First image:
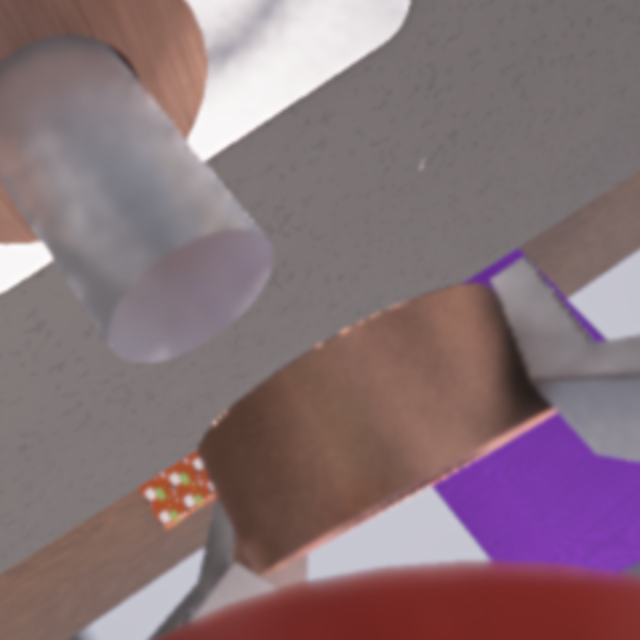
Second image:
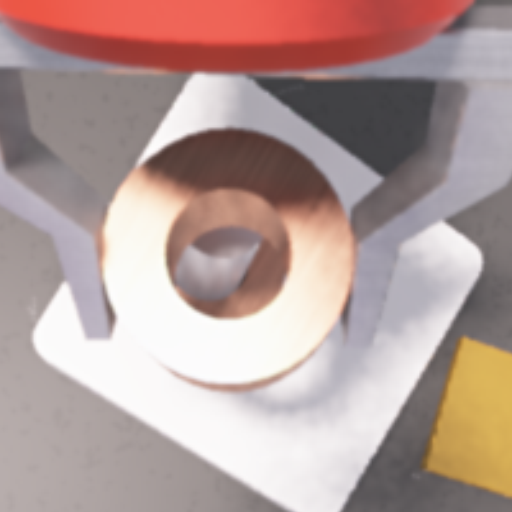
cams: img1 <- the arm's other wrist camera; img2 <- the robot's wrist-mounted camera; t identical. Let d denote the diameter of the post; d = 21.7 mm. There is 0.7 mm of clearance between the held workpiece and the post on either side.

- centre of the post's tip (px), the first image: (195, 300)
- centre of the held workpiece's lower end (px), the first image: (347, 379)
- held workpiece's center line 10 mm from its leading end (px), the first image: (384, 444)
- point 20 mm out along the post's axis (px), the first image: (296, 435)
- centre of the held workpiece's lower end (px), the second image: (231, 283)
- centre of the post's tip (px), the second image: (221, 208)
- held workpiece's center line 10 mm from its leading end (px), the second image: (229, 268)
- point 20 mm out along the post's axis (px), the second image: (233, 166)
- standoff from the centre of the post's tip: 13.3 mm
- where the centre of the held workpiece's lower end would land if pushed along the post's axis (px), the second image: (223, 301)
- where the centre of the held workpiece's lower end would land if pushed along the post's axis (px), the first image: (290, 307)
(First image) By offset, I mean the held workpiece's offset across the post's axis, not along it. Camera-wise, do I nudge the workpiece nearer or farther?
nearer
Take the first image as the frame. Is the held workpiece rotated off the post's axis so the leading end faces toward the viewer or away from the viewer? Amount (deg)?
4 deg toward
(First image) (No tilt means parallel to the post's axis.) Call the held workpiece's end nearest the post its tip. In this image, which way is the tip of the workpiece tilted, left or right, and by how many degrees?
Right, 8 degrees
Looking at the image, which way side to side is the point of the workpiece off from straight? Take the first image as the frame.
Right
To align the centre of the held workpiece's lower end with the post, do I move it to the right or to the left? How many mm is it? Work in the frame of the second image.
7.1 mm left
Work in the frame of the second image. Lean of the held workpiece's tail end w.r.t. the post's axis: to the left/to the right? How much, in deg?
9 deg left
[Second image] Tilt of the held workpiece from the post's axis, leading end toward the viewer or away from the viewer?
away
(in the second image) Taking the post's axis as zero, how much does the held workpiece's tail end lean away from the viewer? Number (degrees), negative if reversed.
-3
